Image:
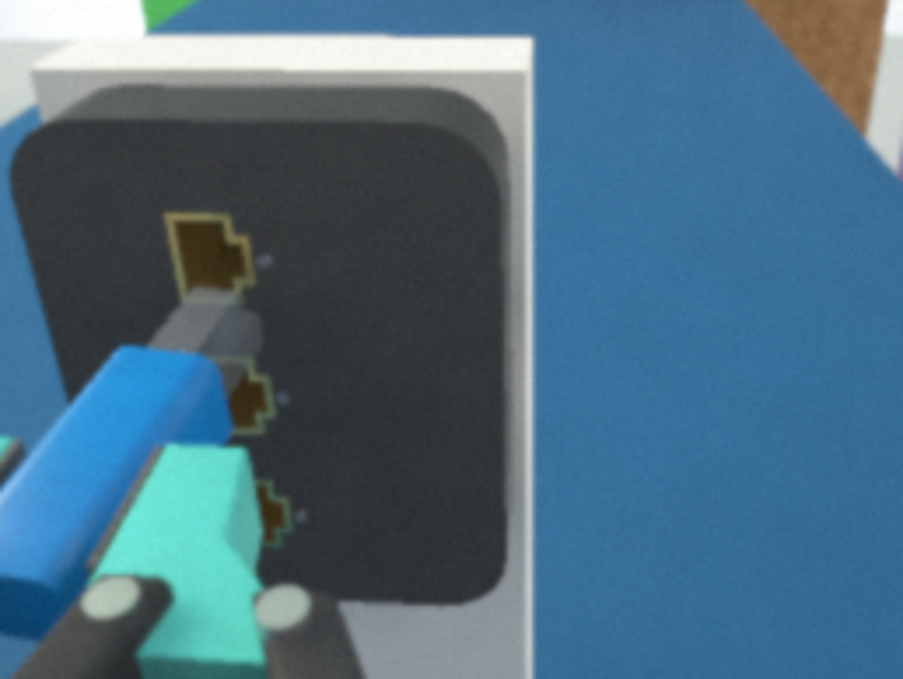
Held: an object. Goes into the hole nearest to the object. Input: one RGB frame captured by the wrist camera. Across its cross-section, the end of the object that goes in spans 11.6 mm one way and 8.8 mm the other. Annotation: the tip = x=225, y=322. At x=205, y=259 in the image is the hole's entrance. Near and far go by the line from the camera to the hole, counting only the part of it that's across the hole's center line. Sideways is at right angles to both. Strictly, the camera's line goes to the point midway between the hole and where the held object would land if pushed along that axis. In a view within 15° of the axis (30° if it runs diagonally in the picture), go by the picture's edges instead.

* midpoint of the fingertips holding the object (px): x=101, y=485
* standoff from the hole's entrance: 7.3 mm
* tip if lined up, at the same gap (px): x=186, y=283
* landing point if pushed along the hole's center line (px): x=241, y=297

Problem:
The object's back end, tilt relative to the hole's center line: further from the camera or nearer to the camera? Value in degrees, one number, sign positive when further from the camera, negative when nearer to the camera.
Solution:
9

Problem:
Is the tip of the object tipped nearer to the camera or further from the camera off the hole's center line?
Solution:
nearer

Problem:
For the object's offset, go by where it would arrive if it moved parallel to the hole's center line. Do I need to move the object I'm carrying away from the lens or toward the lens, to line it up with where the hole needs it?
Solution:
I need to move it toward the lens.

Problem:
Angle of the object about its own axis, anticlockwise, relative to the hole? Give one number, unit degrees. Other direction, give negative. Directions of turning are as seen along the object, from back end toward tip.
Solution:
-1

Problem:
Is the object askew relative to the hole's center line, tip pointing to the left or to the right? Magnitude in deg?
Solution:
1° right

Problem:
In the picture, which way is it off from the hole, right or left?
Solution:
right
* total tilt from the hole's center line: 9°
